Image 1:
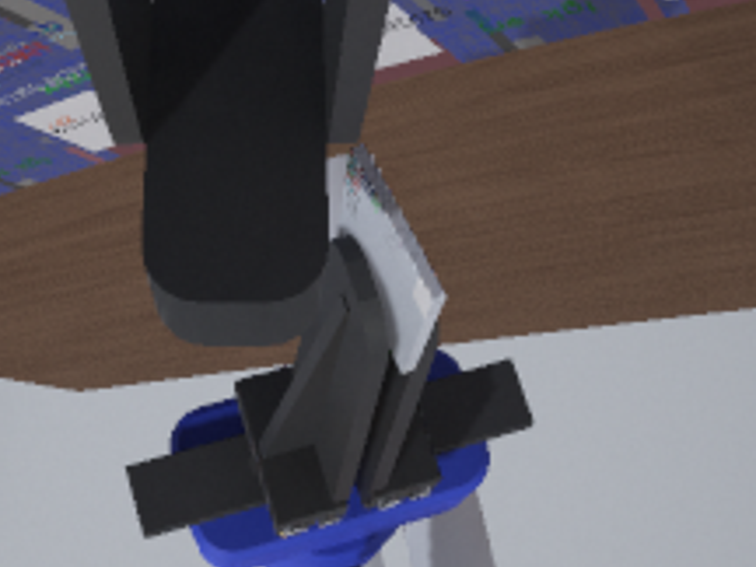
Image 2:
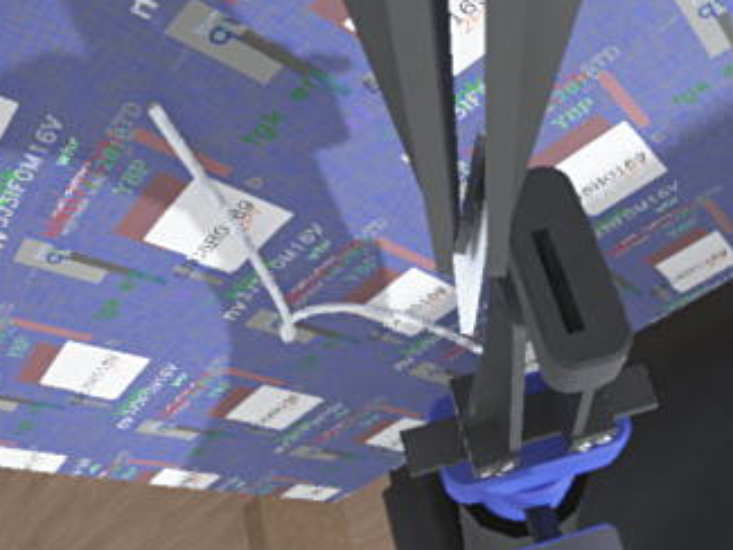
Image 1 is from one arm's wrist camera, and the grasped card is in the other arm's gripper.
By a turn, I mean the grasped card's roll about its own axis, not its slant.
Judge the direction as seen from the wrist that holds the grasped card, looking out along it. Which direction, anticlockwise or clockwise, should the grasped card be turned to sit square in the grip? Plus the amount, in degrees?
8° anticlockwise

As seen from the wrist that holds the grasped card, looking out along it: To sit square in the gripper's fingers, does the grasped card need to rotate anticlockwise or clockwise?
anticlockwise

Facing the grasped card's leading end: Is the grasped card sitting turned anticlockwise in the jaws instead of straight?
yes

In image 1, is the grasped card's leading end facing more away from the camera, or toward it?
toward
